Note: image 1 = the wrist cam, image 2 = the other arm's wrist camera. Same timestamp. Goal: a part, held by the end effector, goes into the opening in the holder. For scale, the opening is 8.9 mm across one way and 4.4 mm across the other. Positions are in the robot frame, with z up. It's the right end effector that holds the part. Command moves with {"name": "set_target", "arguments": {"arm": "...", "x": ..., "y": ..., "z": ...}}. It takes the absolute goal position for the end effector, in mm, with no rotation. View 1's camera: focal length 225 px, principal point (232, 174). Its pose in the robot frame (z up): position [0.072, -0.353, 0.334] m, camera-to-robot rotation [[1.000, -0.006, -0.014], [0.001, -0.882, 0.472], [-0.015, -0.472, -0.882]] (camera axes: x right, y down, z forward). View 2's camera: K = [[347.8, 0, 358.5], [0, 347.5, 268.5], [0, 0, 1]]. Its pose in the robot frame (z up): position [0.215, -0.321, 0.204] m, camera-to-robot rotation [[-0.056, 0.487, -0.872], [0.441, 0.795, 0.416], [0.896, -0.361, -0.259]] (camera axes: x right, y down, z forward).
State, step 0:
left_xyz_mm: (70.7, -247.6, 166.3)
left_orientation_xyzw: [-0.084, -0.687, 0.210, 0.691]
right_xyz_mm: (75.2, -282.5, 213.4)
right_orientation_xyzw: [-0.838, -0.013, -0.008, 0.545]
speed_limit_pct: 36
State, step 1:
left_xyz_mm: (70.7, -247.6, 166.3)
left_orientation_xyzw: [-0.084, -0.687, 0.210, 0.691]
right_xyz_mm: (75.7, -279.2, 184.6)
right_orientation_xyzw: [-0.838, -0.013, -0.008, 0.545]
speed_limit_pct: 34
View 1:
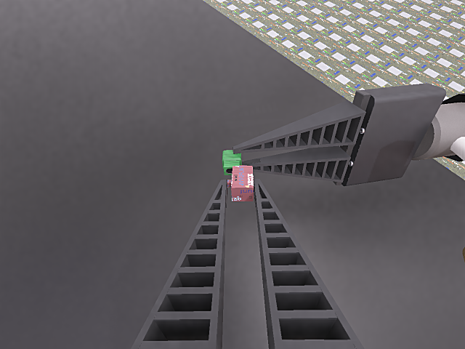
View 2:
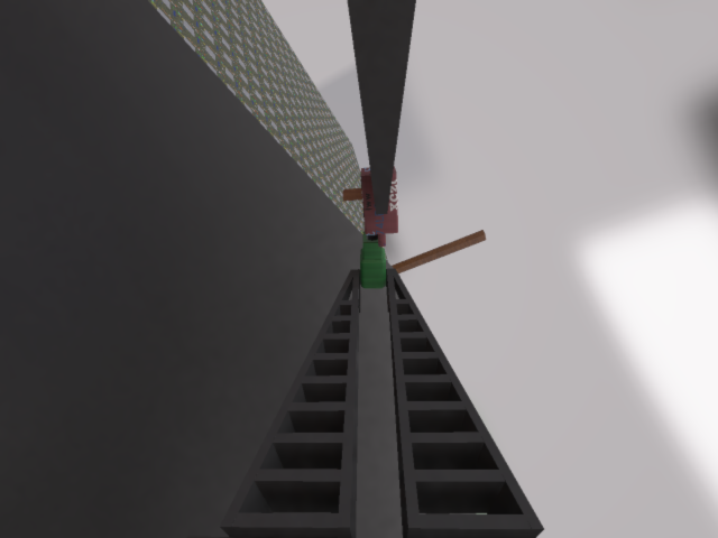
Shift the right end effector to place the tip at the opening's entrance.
{"name": "set_target", "arguments": {"arm": "right", "x": 66.9, "y": -280.7, "z": 180.5}}
